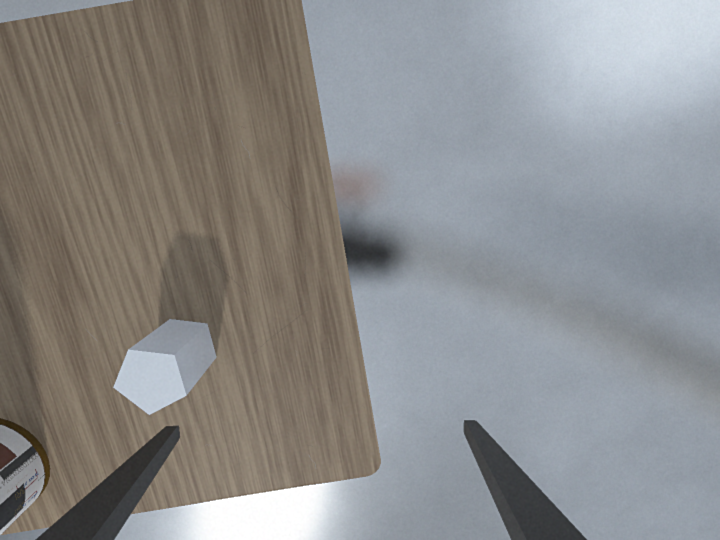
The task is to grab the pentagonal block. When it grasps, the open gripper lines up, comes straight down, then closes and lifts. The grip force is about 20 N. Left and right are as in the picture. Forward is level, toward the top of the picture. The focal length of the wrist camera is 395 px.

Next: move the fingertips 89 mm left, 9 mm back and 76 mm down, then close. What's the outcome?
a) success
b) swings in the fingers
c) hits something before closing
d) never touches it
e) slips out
a

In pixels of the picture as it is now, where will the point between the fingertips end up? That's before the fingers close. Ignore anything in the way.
[150, 354]

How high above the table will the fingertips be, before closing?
41 mm
